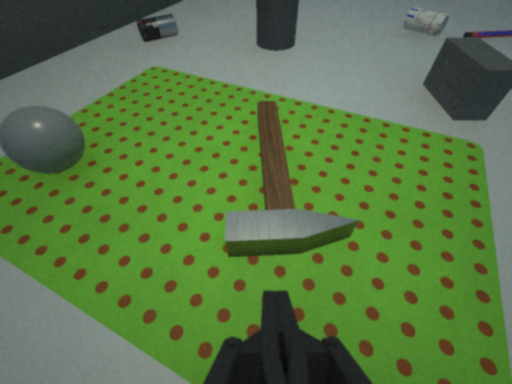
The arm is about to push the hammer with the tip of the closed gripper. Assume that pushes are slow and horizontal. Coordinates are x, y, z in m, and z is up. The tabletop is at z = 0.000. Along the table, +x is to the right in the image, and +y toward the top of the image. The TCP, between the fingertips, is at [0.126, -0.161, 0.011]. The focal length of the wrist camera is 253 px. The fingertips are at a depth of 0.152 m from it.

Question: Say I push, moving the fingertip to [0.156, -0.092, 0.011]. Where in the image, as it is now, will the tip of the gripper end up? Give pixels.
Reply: [310, 213]

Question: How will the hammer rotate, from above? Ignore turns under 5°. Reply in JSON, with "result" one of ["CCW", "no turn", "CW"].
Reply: {"result": "CCW"}
